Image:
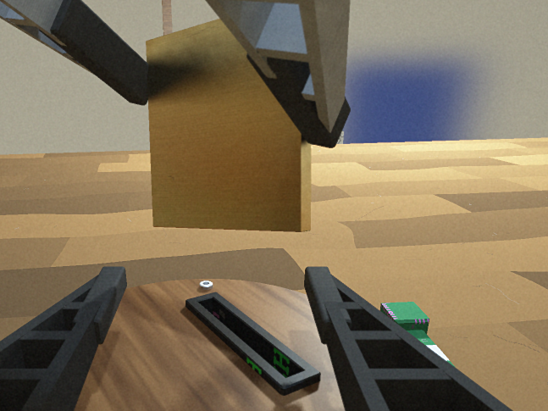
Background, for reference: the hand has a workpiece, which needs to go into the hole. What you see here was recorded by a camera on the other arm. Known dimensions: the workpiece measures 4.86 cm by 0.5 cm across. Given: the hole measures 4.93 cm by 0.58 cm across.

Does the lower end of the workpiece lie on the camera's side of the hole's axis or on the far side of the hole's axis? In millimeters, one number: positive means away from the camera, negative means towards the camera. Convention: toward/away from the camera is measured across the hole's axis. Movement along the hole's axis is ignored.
-3
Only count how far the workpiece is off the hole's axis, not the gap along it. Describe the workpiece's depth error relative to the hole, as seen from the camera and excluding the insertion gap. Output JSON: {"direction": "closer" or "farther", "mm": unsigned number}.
{"direction": "closer", "mm": 3}
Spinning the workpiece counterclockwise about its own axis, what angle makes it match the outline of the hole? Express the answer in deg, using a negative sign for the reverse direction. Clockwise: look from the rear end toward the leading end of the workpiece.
-22.9
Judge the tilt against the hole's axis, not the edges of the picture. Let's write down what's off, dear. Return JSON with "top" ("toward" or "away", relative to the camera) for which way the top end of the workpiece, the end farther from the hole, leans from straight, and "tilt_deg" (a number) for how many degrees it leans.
{"top": "away", "tilt_deg": 14.4}
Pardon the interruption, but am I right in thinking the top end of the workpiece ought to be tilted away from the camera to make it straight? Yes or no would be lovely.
No
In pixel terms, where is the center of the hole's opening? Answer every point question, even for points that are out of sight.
(243, 331)
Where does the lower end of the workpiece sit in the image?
(224, 228)
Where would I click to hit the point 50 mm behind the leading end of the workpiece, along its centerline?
(220, 30)
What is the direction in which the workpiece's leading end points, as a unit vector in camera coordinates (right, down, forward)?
[0.02, 0.99, 0.14]
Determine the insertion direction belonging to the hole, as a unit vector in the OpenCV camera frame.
[0.01, 0.93, 0.38]
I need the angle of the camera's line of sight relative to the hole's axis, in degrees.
59.2°
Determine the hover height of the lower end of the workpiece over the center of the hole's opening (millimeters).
33 mm
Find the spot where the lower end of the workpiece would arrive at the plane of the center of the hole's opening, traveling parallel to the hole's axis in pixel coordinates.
(225, 336)
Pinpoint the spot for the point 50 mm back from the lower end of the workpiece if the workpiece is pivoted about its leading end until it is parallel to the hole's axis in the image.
(221, 18)
